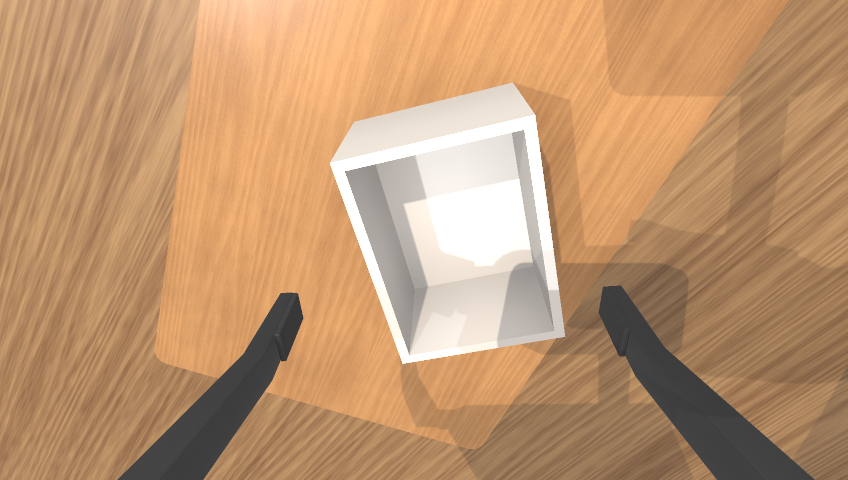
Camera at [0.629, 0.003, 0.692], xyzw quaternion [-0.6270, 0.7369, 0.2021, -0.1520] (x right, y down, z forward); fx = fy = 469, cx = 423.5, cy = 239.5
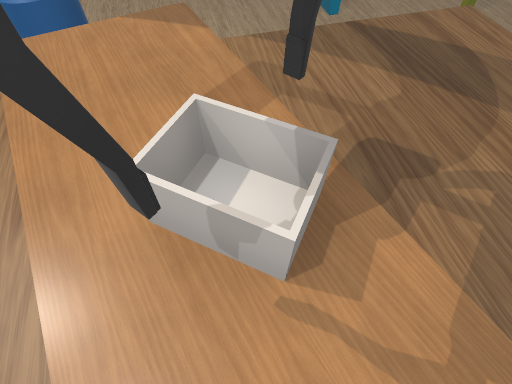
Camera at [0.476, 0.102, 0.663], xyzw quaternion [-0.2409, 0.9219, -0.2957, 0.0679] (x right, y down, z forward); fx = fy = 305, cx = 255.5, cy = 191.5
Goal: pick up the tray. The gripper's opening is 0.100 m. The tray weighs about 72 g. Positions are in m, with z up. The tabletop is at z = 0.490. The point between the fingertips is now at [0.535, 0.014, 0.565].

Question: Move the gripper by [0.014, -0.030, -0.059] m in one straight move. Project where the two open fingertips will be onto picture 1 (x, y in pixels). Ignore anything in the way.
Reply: [395, 186] and [633, 179]

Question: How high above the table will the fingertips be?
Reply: 0.016 m

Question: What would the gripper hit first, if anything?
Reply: The tray
